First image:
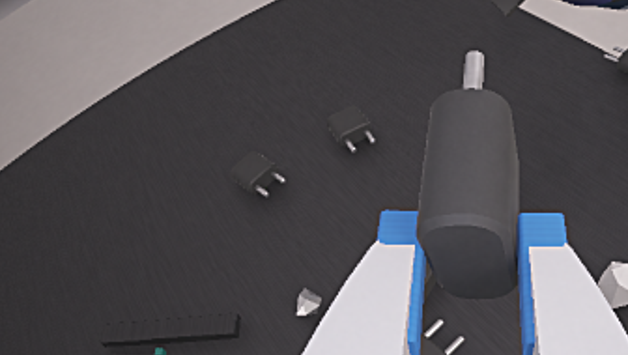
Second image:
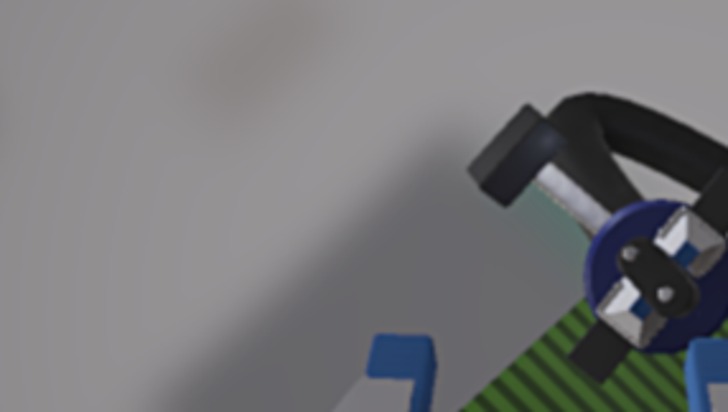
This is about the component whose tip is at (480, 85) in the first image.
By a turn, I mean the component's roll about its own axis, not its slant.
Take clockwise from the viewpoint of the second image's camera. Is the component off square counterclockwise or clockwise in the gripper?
clockwise
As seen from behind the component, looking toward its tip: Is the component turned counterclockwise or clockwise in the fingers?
counterclockwise
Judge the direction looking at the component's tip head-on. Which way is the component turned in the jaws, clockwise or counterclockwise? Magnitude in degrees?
clockwise, 9.4°
